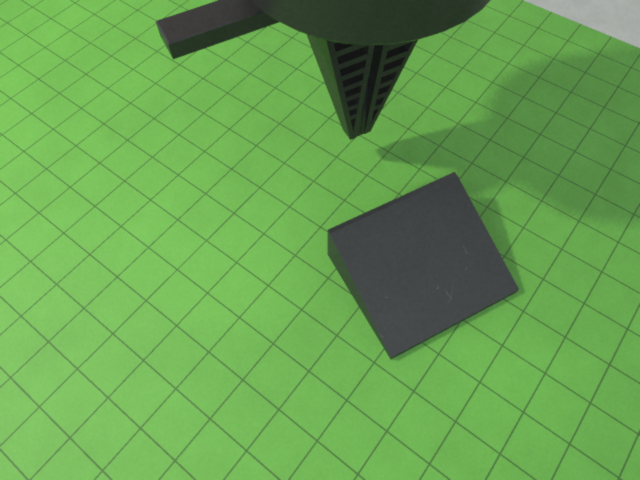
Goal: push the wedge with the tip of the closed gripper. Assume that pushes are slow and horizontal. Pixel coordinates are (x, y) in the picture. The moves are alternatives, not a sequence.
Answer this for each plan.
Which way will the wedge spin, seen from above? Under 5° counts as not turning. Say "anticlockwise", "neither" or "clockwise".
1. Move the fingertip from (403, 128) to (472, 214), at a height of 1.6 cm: clockwise
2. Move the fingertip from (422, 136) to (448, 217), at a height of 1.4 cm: clockwise
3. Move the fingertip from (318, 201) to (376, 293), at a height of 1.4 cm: anticlockwise
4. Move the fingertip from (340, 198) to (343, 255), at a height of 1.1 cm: anticlockwise
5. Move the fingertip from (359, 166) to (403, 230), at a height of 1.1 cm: neither
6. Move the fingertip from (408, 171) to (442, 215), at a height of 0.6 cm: clockwise
